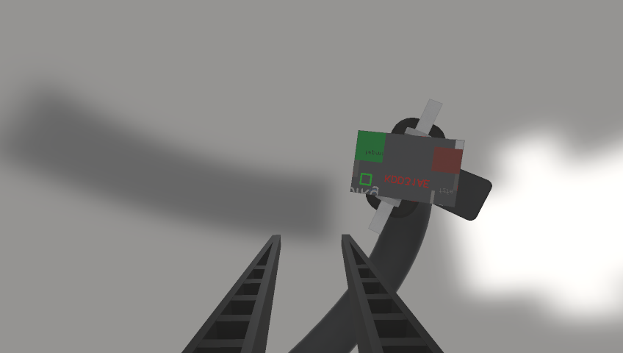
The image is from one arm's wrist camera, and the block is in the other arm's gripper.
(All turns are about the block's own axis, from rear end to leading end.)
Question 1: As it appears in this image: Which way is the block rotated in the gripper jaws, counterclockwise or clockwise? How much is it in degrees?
Counterclockwise, 17°
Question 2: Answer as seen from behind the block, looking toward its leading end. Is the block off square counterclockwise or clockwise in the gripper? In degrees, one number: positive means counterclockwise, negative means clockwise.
-17
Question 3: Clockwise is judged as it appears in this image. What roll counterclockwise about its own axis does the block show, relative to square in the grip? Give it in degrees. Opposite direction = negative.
17
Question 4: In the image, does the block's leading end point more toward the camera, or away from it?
Toward
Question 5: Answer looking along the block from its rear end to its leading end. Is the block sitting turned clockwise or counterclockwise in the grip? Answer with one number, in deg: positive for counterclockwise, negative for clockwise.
-17
